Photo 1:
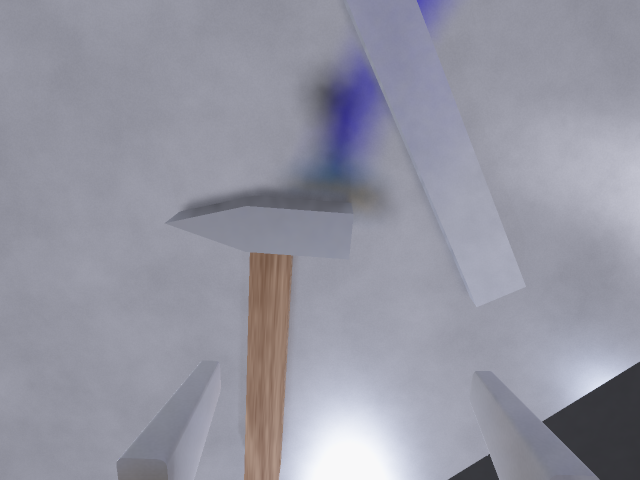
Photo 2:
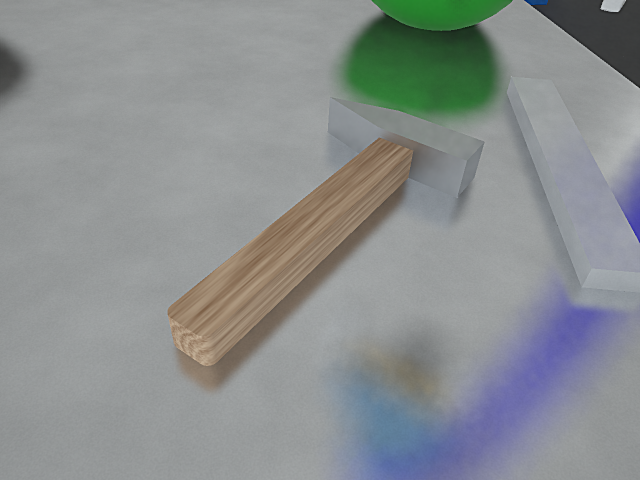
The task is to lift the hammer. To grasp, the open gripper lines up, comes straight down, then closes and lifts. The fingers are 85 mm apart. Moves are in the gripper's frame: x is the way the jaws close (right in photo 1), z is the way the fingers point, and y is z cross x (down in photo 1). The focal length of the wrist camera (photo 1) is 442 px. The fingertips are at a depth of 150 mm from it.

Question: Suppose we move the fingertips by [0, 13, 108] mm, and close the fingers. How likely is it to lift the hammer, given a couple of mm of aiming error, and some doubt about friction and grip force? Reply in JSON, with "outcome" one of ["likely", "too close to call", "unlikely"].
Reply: {"outcome": "unlikely"}
